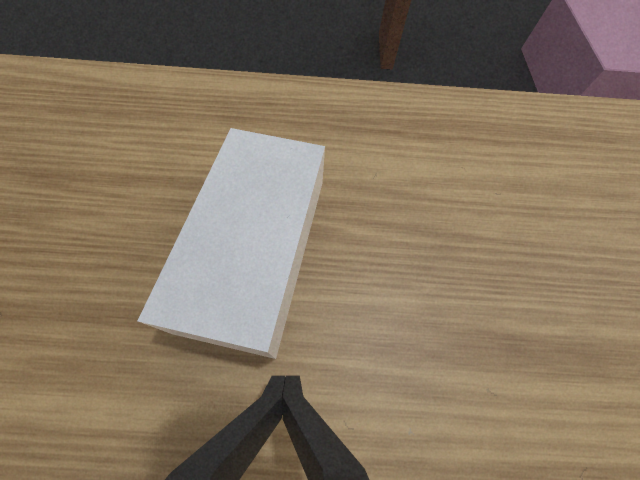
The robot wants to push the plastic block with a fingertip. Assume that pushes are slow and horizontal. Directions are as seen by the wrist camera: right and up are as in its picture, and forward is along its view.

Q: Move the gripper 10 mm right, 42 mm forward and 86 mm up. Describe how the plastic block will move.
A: It slides along with almost no turn.

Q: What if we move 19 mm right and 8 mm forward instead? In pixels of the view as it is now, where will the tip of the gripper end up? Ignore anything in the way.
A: [327, 377]
